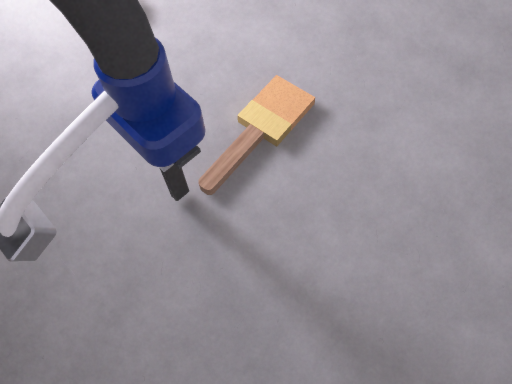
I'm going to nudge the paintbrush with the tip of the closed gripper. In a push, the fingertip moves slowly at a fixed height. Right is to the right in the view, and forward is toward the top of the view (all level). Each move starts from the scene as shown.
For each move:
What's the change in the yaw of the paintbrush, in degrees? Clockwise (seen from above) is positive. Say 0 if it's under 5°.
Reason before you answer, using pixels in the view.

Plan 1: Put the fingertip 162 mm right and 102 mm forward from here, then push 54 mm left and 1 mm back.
Center of mass: (261, 126)
Path: (333, 109) to (285, 111)
Looking along the push, its line passes 20 mm right of the center of mass.
Pushing on the right turns it counterclockwise.
Answer: -13

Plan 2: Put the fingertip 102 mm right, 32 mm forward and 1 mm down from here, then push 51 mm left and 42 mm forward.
Center of mass: (261, 126)
Path: (280, 165) to (232, 132)
Looking along the push, its line passes 25 mm left of the center of mass.
Pushing on the left turns it clockwise.
Answer: 27

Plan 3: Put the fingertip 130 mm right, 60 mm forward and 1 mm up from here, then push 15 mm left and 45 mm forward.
Center of mass: (261, 126)
Path: (305, 141) to (290, 107)
Looking along the push, its line passes 39 mm right of the center of mass.
Pushing on the right turns it counterclockwise.
Answer: -15

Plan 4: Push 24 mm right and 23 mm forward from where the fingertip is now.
Center of mass: (261, 126)
Path: (180, 193) to (204, 173)
Looking along the push, its line passes 1 mm right of the center of mass.
That leaves almost no lever to turn it.
Answer: 0

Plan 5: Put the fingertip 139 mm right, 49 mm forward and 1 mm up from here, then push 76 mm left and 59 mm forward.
Center of mass: (261, 126)
Path: (315, 150) to (244, 105)
Looking along the push, its line passes 11 mm right of the center of mass.
Pushing on the right turns it counterclockwise.
Answer: -31
